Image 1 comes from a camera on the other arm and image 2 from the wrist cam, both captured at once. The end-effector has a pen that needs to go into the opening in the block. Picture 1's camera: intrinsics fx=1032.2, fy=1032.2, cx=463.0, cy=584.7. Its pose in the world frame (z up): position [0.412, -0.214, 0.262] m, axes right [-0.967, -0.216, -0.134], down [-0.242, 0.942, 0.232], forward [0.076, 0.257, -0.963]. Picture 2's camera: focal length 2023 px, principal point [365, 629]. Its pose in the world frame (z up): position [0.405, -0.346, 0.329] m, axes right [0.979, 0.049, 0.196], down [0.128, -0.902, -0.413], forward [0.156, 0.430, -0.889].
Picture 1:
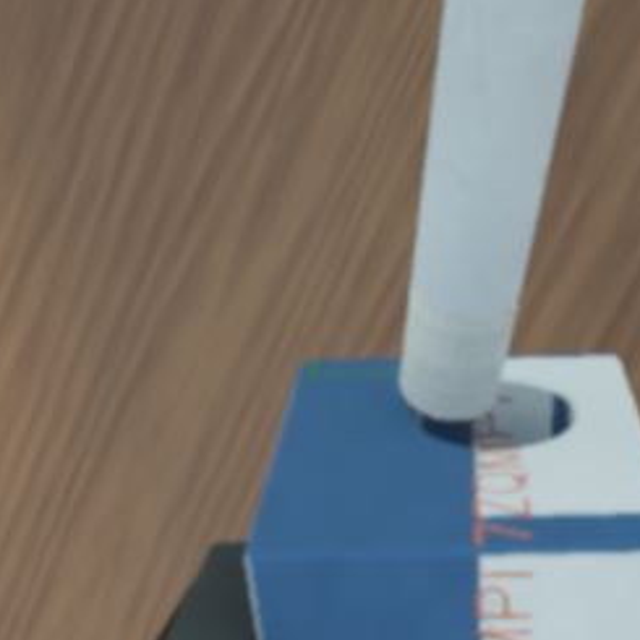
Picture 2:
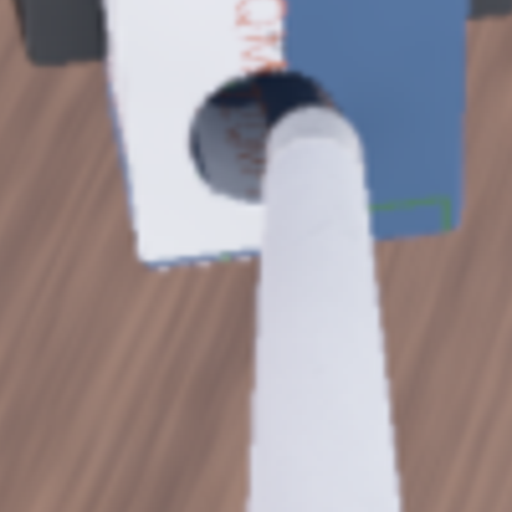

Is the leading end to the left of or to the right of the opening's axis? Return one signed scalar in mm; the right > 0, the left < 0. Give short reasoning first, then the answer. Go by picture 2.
Leading end at [313, 153], opening at [265, 140]
Gap along the axis ≈ 1.5 mm
Pushed straight in, it lands at [311, 146]
Its miss has a component of 41.6 px to the right
Scale that way ≈ 9.2 px/mm
Offset = 41.6 / 9.2 = 4.5 mm
So: +4.5
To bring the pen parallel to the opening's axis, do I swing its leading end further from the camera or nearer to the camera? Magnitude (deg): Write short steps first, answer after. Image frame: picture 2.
If it were straight, the pen would be seen about 33° from end-on
It's seen about 15° from end-on
Its rear end leans 33 - 15 = 18° nearer to the camera, so its leading end points further from the camera
So: 18° nearer
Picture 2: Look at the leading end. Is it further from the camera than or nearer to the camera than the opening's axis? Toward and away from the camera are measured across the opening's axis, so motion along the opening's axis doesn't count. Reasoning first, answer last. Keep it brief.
Picture 2: leading end at [313, 153], opening at [265, 140]
Picture 1: leading end at [448, 392], opening at [495, 410]
Let g be the gap along the axis, d the offset away from picture 2's camera, and s the offset to the right in picture 2
s ≈ 4.5 mm
In picture 2 it looks 2.8 mm out along the axis: 0.54 g + 0.84 d - 0.02 s = 2.8
In picture 1 it looks 1.9 mm out along the axis: 0.9 g + 0.41 d - 0.11 s = 1.9
Solving: g = 1.5 mm, d = 2.4 mm
So: Further
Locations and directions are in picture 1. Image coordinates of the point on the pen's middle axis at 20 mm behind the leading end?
[476, 224]
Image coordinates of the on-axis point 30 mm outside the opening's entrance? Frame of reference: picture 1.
[496, 97]
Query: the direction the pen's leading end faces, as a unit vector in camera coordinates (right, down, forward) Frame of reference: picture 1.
[-0.14, 0.61, 0.78]
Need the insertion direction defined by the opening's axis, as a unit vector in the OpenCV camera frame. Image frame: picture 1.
[0.02, 0.82, 0.57]
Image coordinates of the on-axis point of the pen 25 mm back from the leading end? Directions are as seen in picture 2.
[315, 221]
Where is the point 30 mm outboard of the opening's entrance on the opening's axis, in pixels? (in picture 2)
[314, 302]
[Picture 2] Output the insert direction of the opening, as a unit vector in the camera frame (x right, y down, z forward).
[-0.19, -0.70, 0.69]
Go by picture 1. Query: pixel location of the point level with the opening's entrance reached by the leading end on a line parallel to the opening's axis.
[448, 405]
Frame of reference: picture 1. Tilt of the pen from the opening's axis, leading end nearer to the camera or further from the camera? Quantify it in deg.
17° further
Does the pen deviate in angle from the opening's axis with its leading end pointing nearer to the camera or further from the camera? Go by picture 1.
Further
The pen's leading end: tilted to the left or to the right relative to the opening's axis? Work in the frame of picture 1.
Left
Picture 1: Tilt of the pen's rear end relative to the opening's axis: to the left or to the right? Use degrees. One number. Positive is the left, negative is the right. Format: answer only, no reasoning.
-9
